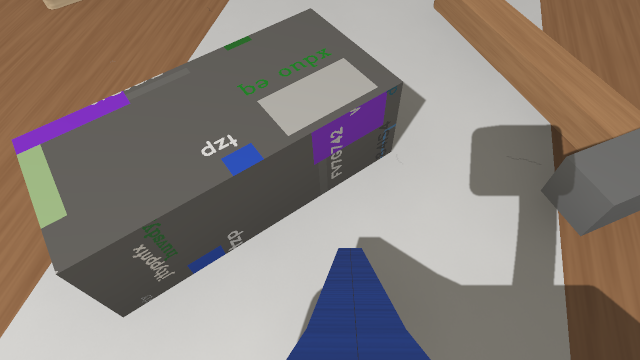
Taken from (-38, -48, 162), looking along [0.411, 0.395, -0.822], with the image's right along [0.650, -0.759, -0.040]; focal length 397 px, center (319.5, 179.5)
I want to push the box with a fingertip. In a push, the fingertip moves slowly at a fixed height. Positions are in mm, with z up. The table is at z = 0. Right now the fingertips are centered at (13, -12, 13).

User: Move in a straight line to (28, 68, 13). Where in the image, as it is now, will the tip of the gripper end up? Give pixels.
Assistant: (239, 144)

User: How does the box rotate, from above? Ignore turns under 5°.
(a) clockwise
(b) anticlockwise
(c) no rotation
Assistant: b

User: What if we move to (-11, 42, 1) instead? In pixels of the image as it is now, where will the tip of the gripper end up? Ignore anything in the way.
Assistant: (221, 242)
